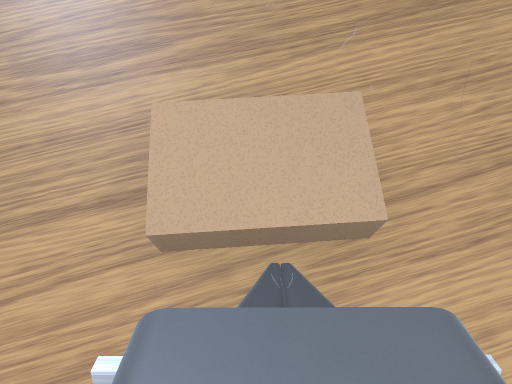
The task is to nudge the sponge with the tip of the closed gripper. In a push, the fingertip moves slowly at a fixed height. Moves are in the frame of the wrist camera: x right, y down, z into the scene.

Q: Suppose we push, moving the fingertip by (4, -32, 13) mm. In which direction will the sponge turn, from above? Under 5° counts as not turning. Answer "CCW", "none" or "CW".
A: CCW

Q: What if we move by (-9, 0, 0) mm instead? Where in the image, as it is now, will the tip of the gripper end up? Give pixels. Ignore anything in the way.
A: (259, 267)

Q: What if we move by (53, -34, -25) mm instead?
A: (441, 182)

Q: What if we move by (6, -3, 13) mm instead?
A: (290, 254)
